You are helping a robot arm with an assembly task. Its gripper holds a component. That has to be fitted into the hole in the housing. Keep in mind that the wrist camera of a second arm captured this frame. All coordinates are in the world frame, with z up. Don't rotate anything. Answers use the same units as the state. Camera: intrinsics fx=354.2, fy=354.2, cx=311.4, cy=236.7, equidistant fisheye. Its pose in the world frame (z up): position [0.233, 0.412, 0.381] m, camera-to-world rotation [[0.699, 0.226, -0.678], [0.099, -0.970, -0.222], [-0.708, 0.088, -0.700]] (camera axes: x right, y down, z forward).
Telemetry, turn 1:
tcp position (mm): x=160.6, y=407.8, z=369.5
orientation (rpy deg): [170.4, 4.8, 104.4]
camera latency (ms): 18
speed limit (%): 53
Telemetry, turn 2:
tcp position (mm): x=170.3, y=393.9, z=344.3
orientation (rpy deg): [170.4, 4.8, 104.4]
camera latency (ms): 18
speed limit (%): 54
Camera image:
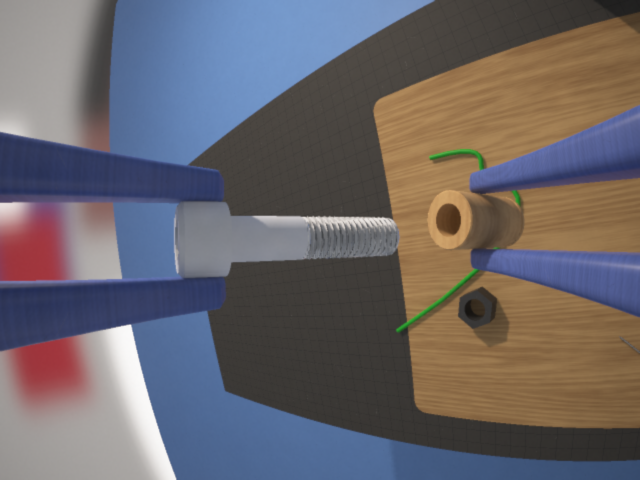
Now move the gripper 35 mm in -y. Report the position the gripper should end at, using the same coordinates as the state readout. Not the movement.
x=170.3, y=358.9, z=344.3
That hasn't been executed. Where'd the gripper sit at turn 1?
x=160.6, y=407.8, z=369.5
